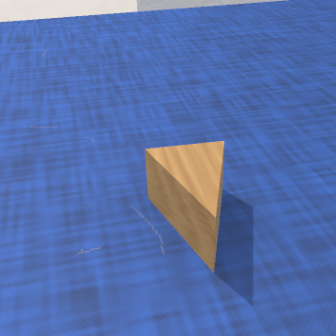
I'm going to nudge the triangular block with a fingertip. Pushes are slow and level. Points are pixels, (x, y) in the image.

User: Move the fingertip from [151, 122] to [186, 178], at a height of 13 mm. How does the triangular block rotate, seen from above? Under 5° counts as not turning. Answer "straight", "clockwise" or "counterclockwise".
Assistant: straight

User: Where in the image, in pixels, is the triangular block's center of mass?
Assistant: [193, 191]

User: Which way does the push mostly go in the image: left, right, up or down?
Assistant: down
